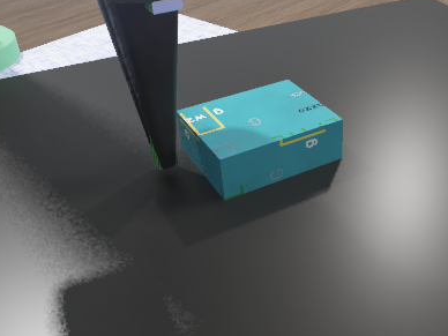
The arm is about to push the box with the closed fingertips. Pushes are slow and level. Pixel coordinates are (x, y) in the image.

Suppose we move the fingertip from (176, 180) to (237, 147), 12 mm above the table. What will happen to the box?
It slides along with almost no turn.
